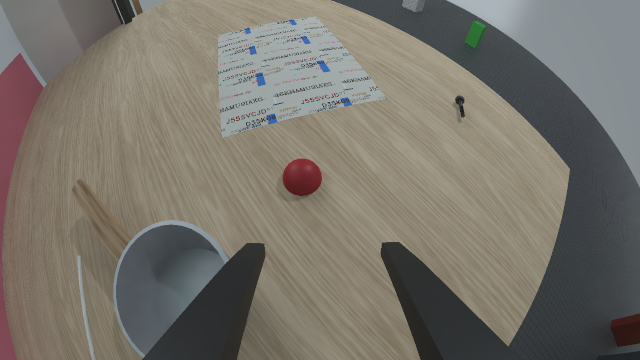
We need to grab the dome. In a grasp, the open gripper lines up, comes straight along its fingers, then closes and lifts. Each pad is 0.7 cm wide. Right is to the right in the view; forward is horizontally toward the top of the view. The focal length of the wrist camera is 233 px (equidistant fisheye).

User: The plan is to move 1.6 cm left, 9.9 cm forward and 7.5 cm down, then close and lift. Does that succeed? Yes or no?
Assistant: No
